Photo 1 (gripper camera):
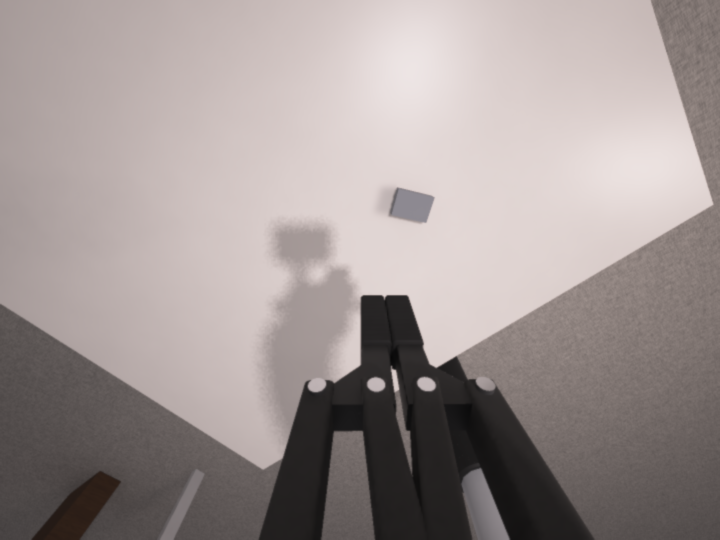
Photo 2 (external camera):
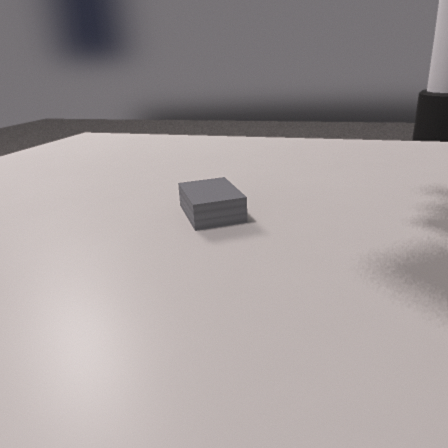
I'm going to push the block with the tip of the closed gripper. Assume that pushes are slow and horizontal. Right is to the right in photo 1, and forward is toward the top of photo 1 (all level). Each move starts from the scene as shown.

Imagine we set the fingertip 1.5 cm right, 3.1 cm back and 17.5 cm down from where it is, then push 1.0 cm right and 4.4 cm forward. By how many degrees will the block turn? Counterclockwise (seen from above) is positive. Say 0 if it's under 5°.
-36

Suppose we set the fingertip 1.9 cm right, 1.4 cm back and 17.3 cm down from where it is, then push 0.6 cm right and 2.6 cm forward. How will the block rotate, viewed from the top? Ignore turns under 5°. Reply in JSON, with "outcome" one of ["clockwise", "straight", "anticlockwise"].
{"outcome": "clockwise"}

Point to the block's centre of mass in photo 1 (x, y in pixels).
(411, 205)
